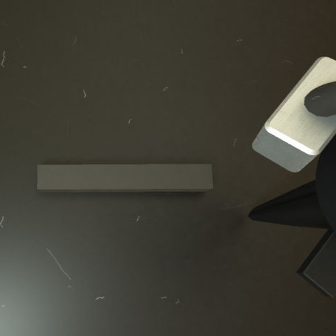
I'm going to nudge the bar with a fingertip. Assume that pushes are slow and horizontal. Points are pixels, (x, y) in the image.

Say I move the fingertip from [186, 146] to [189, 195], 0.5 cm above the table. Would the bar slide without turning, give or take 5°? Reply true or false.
false

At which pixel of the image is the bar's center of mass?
[123, 178]

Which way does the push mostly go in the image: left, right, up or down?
down
